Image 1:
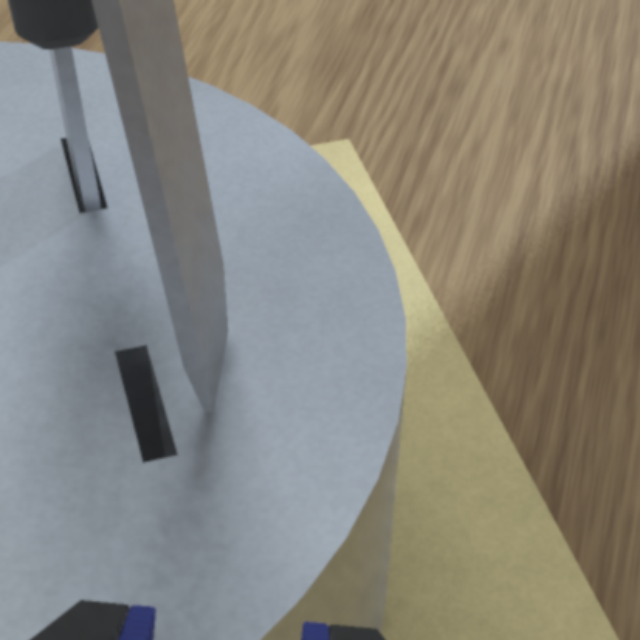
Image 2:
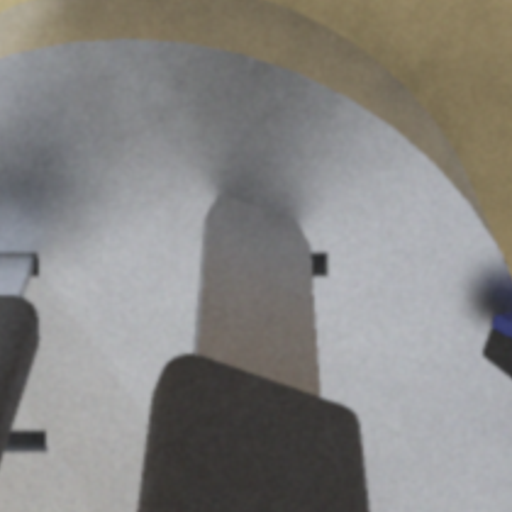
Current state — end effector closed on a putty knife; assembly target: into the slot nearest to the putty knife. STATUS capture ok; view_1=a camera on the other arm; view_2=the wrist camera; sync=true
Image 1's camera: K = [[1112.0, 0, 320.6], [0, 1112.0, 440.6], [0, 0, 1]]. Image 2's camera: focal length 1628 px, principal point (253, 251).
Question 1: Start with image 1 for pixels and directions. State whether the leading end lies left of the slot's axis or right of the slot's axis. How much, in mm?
8 mm right
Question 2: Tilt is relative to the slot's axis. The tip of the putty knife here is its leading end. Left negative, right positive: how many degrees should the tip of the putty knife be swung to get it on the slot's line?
-5°
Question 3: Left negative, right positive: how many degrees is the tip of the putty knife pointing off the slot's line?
5°
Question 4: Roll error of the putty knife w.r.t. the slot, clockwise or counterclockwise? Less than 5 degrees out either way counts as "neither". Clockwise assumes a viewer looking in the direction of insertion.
Clockwise
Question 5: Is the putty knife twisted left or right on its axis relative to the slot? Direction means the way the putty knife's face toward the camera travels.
Left
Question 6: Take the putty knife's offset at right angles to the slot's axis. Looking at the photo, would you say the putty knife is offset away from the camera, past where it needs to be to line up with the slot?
Yes
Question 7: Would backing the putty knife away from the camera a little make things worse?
Yes
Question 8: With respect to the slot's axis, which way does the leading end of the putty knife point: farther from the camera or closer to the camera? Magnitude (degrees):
0 degrees
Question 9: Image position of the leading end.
(216, 370)
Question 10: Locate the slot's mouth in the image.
(144, 401)
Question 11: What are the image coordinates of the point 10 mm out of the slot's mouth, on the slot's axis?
(132, 329)
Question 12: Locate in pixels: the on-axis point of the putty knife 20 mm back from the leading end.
(183, 218)
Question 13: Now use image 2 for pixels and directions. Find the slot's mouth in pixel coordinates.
(270, 264)
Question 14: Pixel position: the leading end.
(257, 210)
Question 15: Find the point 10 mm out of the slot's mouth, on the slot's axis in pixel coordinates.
(271, 290)
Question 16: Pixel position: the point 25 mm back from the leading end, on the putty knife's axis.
(257, 288)
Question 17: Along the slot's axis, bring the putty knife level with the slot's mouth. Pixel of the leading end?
(257, 209)
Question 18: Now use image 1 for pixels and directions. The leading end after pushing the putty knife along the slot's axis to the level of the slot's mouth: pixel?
(216, 372)
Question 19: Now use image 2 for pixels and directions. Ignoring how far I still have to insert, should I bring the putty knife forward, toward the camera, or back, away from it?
I should bring it back.
